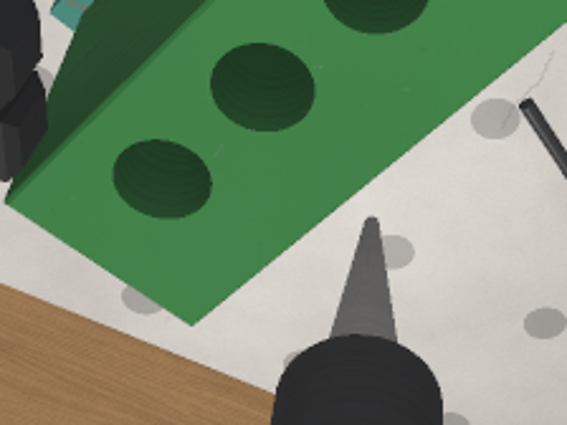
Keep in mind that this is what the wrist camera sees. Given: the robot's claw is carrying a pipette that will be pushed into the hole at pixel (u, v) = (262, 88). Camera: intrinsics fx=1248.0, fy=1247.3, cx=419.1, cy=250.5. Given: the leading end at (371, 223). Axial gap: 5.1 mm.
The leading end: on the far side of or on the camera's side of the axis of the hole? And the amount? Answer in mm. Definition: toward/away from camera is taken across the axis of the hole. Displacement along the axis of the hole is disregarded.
far side, 18.0 mm
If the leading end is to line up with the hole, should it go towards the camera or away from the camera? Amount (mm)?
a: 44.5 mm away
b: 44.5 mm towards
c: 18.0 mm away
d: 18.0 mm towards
d
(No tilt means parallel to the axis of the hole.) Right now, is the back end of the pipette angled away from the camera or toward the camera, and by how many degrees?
Toward the camera, 12 degrees
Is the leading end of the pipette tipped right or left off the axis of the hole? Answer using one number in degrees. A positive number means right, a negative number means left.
1
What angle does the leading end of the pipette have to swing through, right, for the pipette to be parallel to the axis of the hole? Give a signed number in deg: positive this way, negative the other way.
-1
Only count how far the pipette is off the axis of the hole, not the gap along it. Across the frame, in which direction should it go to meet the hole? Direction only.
left
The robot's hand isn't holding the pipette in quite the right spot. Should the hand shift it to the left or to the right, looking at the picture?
It should shift it to the left.
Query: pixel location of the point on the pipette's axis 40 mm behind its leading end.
(361, 372)
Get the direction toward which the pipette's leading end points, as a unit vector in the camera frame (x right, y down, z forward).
[0.00, -0.47, 0.88]
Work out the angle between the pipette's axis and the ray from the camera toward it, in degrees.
27°
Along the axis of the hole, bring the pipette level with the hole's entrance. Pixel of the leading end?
(372, 202)
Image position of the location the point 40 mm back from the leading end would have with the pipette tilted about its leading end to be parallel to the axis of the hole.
(362, 423)
